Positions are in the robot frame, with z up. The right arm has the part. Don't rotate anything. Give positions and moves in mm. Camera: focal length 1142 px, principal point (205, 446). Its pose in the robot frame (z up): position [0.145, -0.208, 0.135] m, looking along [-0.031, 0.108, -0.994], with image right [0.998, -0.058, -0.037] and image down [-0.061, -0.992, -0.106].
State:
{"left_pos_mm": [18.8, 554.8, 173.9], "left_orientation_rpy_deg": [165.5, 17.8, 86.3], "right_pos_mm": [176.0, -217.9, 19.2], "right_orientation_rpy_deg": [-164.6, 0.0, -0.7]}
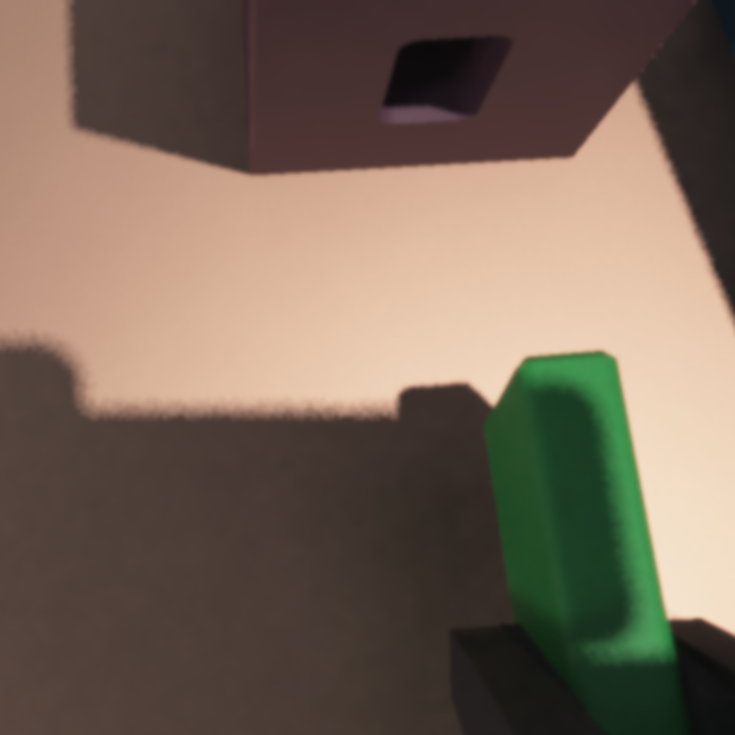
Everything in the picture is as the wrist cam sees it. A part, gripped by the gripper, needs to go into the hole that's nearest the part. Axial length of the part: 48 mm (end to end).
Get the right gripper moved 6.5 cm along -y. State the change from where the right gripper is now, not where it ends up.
[0.0, -65.0, 0.0]
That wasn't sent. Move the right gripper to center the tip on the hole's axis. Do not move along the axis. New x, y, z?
[167.1, -217.8, 22.7]
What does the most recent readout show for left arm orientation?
[165.5, 17.8, 86.3]
